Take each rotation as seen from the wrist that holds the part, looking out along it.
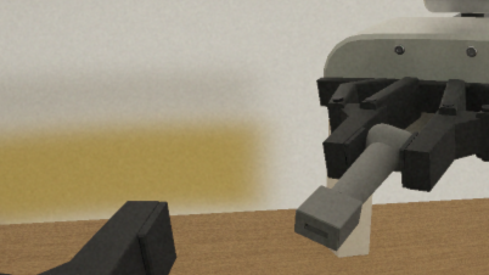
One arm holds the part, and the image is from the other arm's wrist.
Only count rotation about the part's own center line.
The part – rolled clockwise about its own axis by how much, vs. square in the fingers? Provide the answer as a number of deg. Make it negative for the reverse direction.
-16
